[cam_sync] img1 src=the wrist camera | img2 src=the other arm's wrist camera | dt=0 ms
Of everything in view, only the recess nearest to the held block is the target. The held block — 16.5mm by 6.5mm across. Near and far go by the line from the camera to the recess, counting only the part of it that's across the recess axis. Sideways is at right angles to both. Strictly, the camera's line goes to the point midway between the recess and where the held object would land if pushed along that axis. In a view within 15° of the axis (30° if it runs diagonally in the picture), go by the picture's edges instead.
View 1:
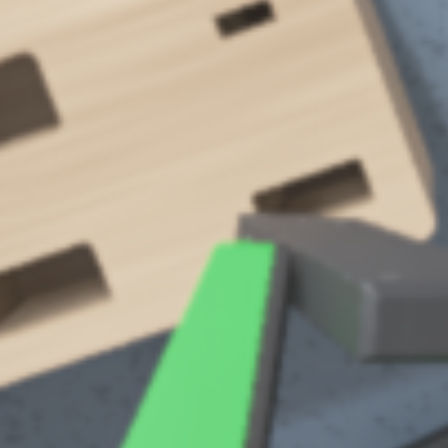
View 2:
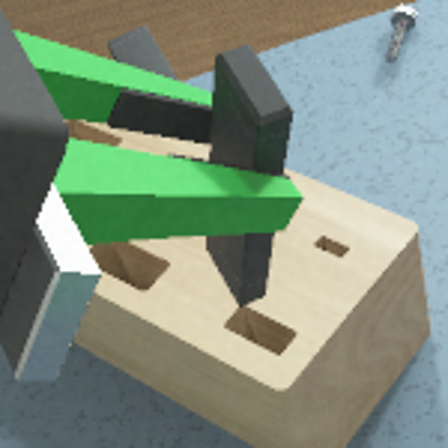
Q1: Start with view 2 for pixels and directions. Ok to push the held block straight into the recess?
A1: Not yet. Tilt the held block's tail end 12° left and 15° to the far side, pivoting on its tip. Roll it 25° counterclockwise, as seen from its tail end. Move the held block 0.8 mm right. Then guide it straight in.
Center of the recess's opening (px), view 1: [312, 198]
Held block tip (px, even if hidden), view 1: [297, 239]
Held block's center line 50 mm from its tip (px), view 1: [409, 297]
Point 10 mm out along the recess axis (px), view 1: [306, 213]
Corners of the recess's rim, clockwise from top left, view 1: [248, 194], [360, 155], [377, 202], [266, 241]
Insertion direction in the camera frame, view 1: [0.01, -0.12, 0.99]
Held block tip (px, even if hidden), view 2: [235, 273]
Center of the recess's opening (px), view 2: [260, 329]
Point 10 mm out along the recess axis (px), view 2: [250, 303]
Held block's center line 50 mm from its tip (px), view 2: [248, 134]
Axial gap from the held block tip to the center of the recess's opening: 21.5 mm
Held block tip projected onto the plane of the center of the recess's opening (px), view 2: [257, 331]
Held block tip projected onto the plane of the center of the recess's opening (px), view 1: [312, 204]
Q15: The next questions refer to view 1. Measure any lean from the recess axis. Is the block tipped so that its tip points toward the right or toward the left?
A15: Its tip points toward the left.
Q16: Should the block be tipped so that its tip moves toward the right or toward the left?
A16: Its tip should move toward the right.
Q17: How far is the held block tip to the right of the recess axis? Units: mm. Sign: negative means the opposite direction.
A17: -0.1
